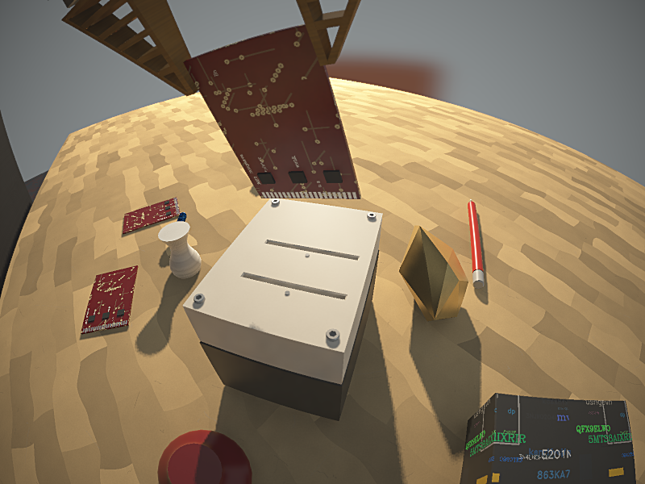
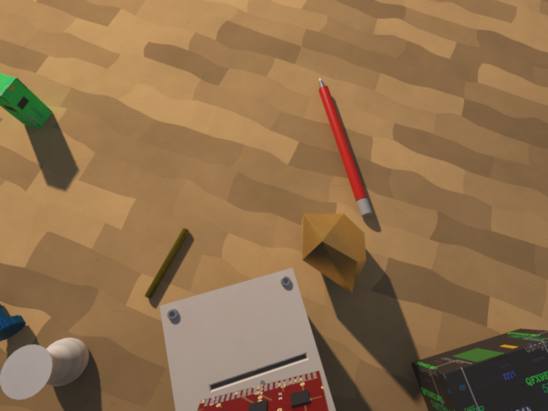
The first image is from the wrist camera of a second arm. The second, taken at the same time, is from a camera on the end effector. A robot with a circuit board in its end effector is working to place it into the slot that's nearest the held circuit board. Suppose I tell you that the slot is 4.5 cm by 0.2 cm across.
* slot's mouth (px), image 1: [310, 249]
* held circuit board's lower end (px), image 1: [308, 197]
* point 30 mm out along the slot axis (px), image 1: [307, 191]
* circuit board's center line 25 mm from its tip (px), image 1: [287, 150]
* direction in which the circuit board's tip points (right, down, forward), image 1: [0.26, 0.57, 0.78]
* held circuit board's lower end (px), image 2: [260, 387]
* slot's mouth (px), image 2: [259, 371]
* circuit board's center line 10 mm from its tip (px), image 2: [258, 407]
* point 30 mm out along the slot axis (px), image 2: [260, 388]
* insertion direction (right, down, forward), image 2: [-0.05, 0.33, 0.94]
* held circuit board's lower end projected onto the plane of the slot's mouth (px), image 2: [260, 371]
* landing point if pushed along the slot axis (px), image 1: [310, 249]
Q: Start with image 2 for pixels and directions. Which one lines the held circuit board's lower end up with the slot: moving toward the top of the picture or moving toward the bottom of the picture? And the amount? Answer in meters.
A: 0.0000 m
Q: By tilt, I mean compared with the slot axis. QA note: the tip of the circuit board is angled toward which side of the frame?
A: Right
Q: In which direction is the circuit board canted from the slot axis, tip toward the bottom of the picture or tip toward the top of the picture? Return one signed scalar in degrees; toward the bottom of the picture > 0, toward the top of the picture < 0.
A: -21
